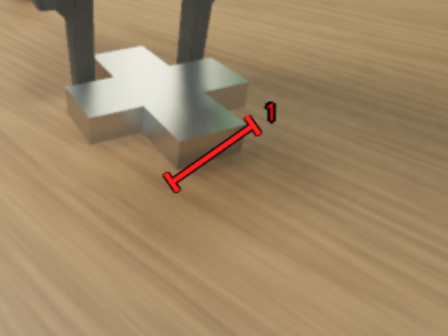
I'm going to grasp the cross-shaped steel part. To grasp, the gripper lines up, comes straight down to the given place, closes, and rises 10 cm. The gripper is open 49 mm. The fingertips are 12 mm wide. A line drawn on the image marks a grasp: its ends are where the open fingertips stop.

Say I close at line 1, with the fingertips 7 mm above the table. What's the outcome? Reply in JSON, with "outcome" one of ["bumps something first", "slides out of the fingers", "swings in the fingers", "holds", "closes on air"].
{"outcome": "slides out of the fingers"}
